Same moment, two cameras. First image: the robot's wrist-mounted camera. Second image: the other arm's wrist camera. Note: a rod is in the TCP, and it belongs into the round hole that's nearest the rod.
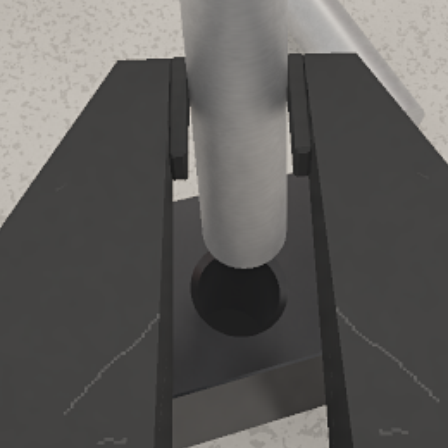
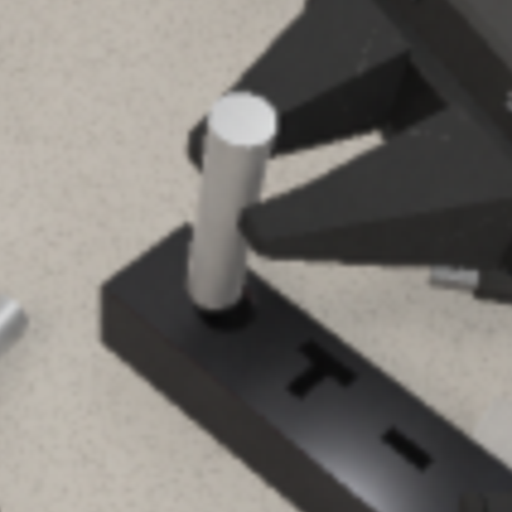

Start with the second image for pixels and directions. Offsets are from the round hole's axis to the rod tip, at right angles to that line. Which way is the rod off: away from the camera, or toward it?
toward
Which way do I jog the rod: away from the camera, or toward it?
away
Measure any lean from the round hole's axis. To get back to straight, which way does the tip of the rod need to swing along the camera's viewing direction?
Toward the camera
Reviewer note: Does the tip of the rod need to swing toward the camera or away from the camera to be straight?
The tip needs to swing 6° toward the camera.
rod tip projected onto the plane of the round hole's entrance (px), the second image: (211, 312)
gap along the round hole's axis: 10 mm
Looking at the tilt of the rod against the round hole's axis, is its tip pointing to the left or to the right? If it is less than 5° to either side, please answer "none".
none
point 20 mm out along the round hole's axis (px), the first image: (250, 221)
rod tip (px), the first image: (244, 229)
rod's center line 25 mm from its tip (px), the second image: (225, 220)
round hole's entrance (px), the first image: (239, 287)
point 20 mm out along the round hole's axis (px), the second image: (233, 250)
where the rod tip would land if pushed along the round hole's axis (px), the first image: (238, 262)
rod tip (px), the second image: (214, 284)
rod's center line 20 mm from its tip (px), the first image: (240, 150)
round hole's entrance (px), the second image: (226, 306)
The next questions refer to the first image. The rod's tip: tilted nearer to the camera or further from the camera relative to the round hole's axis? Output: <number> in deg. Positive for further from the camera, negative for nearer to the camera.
-1
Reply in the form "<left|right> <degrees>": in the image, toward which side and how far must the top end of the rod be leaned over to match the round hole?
right 6
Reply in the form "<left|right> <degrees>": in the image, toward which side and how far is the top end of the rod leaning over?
left 6
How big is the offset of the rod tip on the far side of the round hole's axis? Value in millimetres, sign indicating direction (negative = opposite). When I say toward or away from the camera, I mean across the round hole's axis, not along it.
4
